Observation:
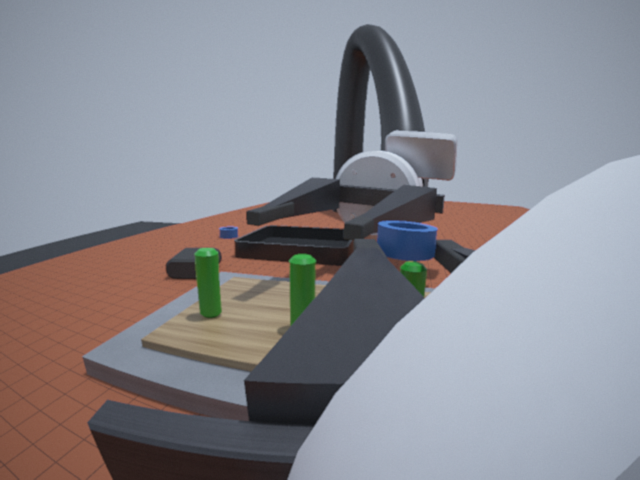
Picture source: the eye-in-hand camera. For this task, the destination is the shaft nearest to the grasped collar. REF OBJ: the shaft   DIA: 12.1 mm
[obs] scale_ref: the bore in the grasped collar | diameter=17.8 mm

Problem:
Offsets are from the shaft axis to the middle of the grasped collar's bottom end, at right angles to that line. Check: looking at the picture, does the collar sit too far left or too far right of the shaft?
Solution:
Too far left
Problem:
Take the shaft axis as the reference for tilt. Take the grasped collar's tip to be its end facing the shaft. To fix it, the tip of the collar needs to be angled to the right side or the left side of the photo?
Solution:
It needs to be angled to the right side.
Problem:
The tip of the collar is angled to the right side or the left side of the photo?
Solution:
It is angled to the left side.
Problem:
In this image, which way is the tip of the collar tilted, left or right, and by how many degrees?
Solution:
Left, 2 degrees
